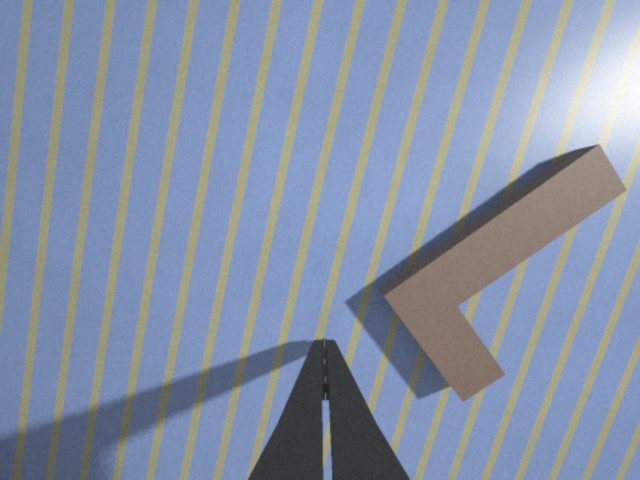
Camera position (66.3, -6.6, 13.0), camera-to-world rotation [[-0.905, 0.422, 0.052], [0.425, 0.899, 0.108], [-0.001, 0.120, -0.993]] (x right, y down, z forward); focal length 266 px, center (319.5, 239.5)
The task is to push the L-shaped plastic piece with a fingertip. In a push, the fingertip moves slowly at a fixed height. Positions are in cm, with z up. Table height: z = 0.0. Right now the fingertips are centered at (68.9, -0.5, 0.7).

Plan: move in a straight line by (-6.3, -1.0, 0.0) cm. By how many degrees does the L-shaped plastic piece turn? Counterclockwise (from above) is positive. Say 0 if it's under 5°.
-10

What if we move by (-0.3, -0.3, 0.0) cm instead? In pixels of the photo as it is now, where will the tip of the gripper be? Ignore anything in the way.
(326, 336)
